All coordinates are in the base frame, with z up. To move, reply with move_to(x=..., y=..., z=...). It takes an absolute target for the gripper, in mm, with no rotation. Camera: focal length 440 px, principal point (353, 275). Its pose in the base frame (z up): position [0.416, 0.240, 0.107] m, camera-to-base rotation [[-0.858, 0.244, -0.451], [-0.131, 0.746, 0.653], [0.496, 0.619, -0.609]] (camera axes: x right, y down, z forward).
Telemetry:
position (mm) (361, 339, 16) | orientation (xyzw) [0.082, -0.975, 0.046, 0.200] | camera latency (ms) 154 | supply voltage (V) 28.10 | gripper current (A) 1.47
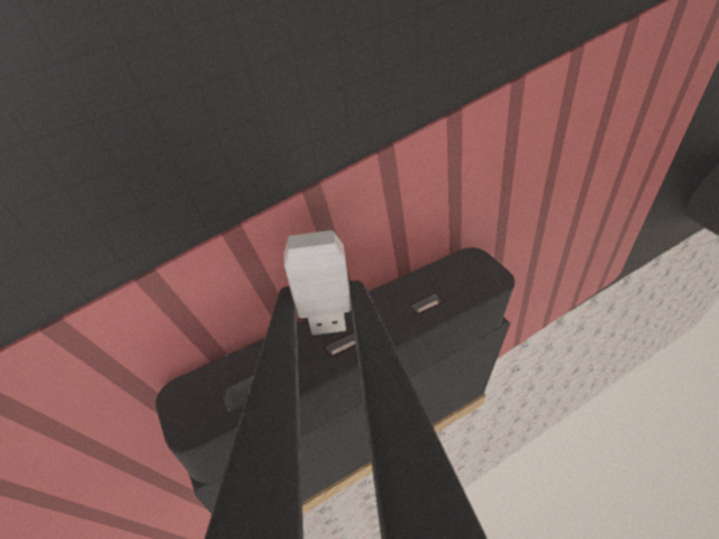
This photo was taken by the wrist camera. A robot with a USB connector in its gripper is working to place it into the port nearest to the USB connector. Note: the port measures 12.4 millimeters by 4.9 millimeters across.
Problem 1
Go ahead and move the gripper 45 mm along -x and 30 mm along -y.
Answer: move_to(x=316, y=309, z=16)
